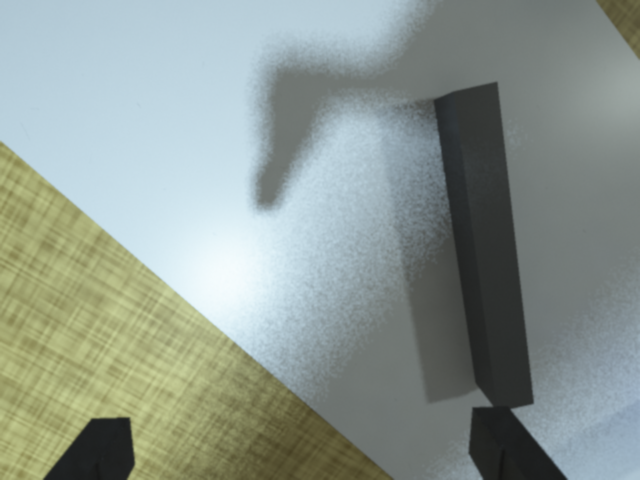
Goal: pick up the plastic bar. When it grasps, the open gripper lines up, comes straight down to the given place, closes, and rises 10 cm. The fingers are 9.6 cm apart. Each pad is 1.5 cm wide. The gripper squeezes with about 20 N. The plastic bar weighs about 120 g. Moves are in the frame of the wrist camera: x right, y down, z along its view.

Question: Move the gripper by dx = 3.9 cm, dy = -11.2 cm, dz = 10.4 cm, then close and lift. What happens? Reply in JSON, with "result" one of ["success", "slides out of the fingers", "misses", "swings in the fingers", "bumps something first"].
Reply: {"result": "bumps something first"}
